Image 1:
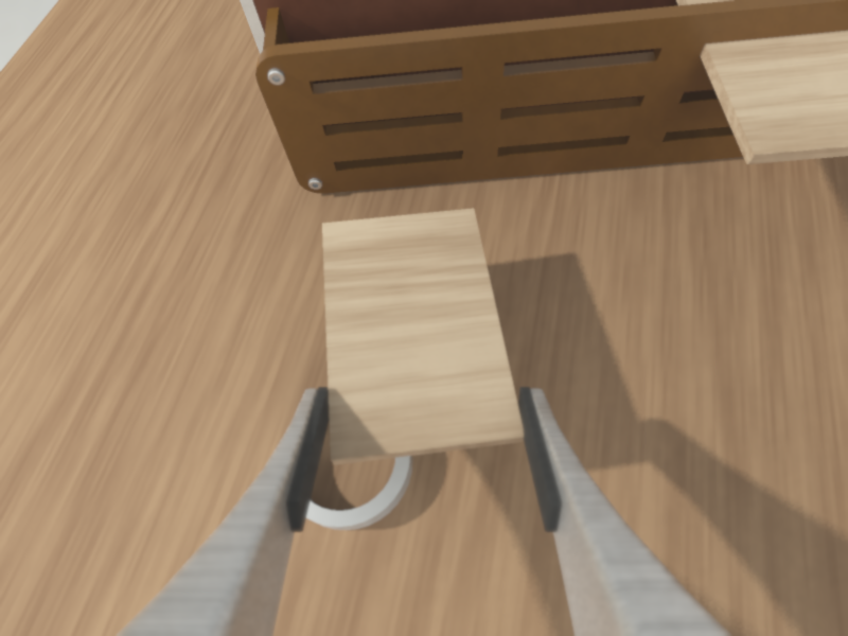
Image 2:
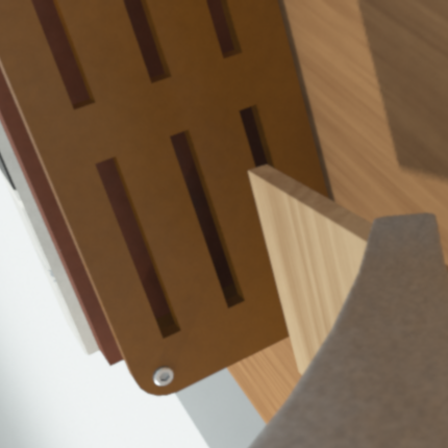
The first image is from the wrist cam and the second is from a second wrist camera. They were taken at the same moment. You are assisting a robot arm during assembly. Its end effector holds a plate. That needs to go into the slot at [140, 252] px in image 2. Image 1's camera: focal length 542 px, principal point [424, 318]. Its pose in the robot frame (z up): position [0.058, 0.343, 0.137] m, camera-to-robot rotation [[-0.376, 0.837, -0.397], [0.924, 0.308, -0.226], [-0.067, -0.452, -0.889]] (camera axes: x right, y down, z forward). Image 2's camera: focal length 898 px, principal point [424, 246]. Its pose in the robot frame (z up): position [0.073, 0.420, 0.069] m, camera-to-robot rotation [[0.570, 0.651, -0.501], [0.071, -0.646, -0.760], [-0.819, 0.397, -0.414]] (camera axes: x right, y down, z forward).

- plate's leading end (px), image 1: [398, 219]
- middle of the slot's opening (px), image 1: [386, 80]
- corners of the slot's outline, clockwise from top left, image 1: [308, 81], [462, 66], [462, 80], [312, 94]
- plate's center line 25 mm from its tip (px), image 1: [409, 302]
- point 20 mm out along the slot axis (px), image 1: [388, 138]
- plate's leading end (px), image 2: [283, 272]
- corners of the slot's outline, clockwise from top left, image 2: [94, 163], [115, 156], [181, 330], [163, 339]
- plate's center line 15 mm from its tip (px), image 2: [317, 300]
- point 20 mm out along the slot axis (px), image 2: [174, 288]
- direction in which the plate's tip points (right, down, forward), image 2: [-0.49, -0.27, 0.83]
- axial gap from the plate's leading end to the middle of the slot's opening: 32 mm
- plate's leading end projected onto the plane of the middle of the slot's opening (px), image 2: [215, 218]
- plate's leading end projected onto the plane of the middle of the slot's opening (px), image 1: [395, 127]
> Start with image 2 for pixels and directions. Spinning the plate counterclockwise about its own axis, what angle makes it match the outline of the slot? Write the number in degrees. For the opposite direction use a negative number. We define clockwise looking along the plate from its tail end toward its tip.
4
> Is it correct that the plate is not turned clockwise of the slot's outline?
No
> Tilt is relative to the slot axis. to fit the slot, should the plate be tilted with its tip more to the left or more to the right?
left
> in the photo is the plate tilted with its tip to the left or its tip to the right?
right
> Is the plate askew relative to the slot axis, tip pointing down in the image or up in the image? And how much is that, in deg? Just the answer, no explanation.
3 degrees down
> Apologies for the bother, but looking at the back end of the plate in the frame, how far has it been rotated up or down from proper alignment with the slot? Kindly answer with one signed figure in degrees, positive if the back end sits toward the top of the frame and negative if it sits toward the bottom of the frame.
+3°
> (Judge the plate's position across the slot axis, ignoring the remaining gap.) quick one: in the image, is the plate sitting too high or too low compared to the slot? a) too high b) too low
a
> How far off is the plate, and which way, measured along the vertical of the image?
4 mm toward the top
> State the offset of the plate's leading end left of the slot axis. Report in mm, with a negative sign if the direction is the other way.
-15
